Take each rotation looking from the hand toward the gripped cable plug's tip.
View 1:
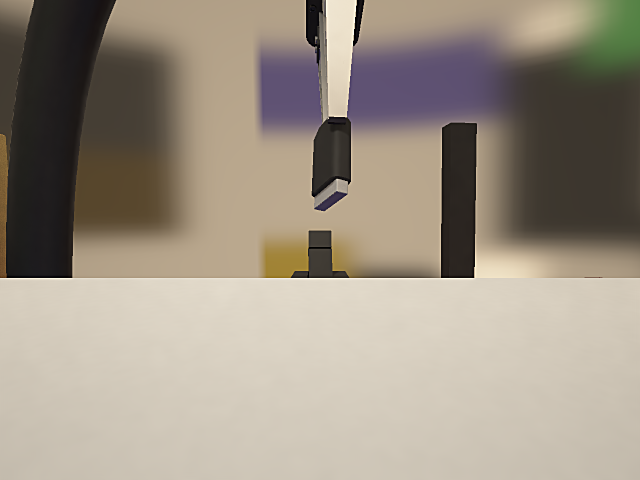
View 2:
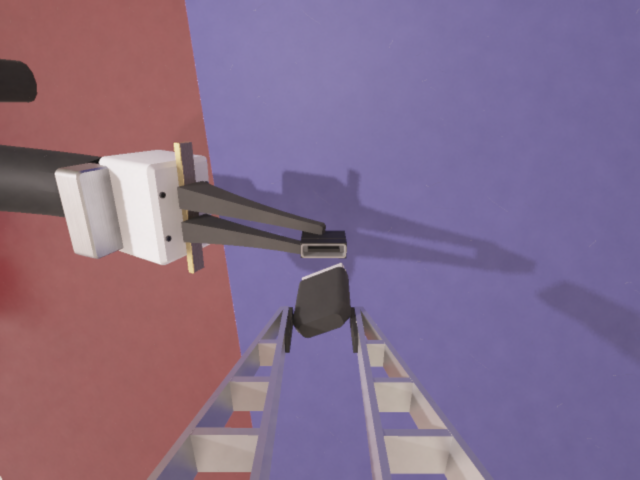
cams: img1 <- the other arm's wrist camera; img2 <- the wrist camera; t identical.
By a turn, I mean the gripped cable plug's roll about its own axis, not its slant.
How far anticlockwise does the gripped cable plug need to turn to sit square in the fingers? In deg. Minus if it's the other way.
-24
